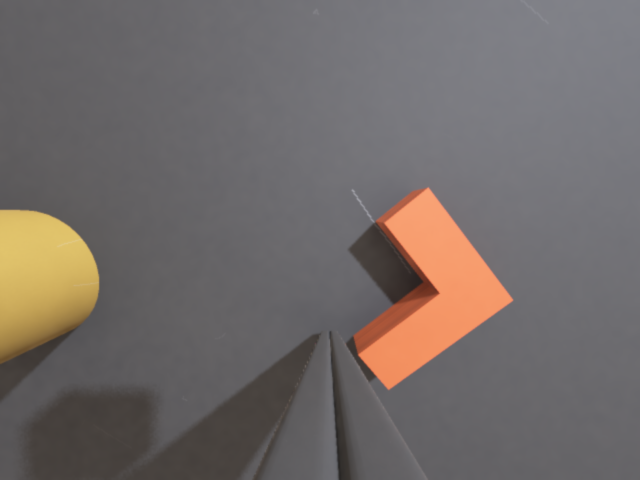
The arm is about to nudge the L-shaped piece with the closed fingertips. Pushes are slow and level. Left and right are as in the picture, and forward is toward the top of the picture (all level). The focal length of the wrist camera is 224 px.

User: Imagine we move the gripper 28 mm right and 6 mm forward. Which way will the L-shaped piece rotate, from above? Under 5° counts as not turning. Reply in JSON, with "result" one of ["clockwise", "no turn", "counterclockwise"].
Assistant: {"result": "counterclockwise"}

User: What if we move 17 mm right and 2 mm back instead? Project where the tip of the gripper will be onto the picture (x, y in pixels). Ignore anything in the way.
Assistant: (360, 340)
